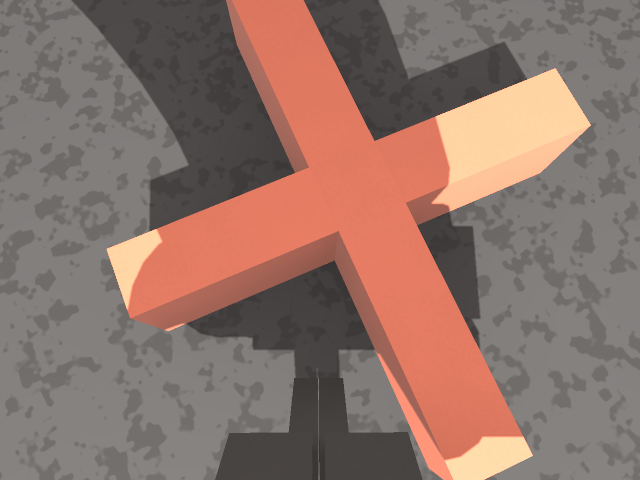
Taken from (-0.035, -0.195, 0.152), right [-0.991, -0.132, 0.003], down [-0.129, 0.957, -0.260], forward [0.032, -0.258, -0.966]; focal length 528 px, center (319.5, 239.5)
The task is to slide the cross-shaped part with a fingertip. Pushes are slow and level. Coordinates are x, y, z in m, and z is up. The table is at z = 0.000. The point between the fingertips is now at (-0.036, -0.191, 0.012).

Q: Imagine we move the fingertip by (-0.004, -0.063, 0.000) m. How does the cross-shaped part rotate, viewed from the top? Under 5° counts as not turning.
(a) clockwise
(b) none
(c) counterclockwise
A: b
